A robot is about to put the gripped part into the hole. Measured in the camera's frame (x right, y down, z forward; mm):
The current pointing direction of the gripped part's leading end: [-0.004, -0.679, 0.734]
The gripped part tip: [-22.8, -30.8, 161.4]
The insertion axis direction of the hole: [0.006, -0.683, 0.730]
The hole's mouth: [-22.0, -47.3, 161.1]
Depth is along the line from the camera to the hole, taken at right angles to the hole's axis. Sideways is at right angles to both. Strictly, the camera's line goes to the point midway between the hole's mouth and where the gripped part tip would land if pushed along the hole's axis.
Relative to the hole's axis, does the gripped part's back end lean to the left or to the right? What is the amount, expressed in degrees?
0°

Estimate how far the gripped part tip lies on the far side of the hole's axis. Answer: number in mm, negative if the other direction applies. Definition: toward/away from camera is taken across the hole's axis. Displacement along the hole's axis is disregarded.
11.9

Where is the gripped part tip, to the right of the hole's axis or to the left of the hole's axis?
Right
